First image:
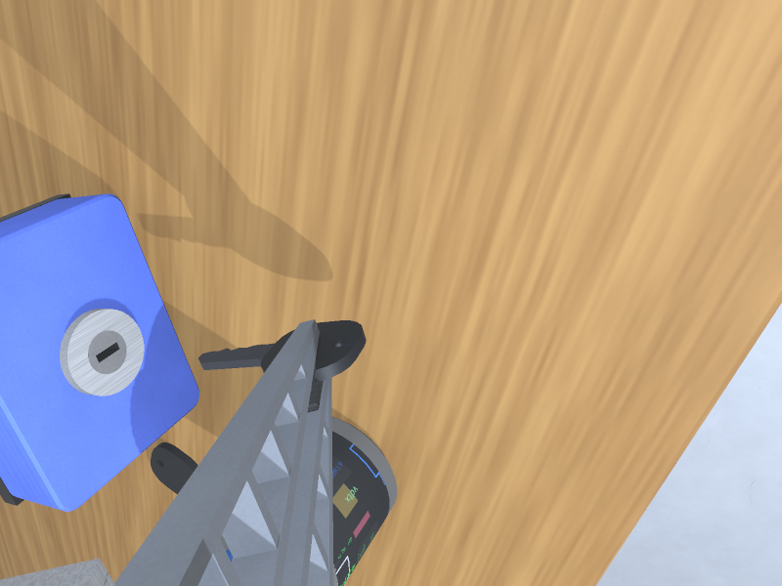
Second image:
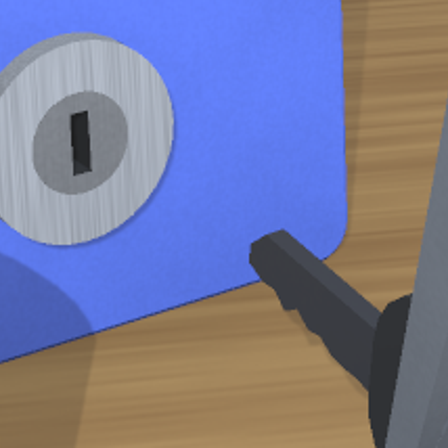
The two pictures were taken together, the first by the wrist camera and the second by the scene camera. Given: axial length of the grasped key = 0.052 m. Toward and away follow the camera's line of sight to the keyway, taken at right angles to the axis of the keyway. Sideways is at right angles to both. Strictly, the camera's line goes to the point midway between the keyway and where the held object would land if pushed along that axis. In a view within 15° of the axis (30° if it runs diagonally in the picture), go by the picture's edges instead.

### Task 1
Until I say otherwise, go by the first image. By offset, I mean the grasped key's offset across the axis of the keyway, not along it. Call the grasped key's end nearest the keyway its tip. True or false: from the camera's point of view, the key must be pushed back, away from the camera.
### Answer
True
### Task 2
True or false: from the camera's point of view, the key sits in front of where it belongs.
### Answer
True
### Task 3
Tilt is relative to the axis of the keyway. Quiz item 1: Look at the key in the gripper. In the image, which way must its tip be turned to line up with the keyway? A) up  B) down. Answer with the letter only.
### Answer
A
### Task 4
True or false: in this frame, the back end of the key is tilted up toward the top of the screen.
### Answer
True
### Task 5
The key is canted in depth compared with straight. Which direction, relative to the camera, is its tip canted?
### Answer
Toward the camera
